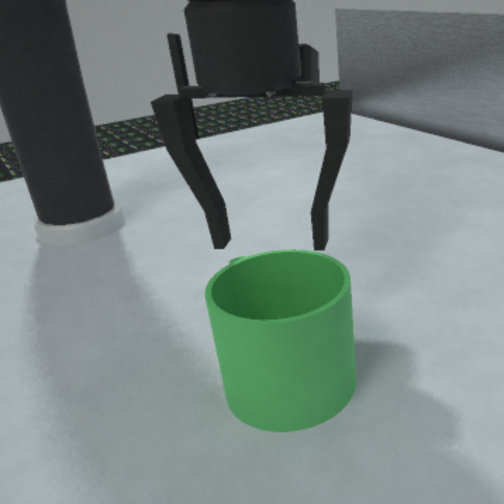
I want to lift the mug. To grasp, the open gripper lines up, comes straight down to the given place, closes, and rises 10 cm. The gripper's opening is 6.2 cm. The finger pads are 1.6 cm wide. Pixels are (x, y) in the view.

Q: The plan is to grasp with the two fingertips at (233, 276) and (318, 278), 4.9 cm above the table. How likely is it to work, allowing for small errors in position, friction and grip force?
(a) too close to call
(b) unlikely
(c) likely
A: a
